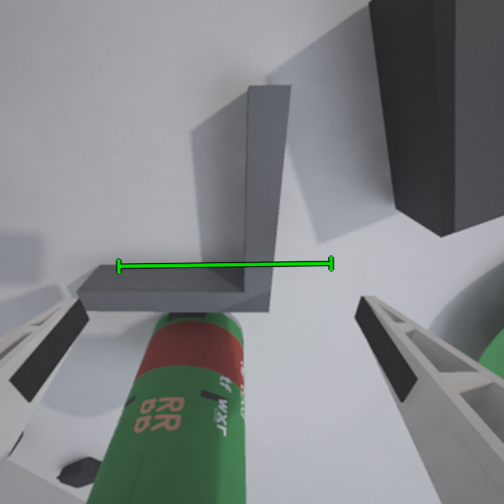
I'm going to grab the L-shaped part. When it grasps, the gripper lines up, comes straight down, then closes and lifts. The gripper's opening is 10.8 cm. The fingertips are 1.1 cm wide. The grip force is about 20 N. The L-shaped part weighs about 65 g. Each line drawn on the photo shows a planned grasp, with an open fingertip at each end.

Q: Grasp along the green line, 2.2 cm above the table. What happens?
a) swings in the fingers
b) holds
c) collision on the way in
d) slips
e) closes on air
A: b
